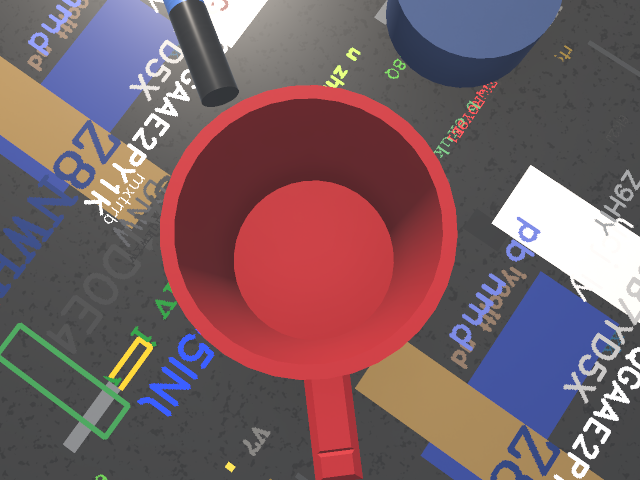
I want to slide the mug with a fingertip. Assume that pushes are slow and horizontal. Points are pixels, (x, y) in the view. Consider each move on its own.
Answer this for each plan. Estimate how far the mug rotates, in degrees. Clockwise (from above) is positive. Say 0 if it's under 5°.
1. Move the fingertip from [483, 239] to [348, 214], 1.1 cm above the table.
-25
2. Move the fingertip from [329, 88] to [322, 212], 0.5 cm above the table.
0
